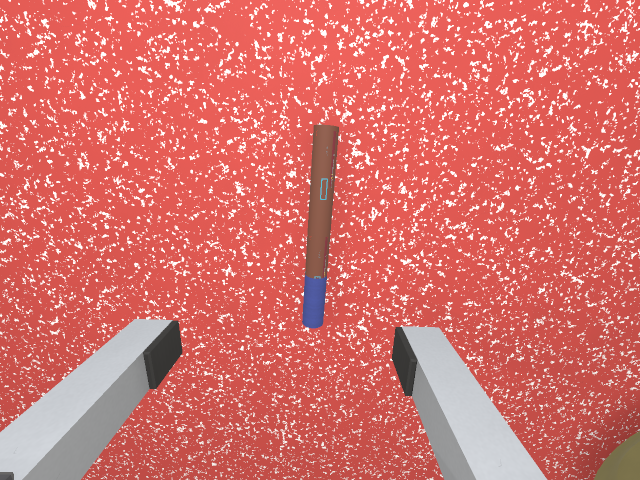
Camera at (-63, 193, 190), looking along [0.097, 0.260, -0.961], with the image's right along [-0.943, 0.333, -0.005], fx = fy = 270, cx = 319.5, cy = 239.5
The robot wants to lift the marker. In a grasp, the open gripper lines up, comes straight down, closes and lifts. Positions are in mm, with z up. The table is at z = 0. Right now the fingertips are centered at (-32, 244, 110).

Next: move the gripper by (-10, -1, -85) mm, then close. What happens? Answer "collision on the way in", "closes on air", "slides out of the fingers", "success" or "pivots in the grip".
closes on air
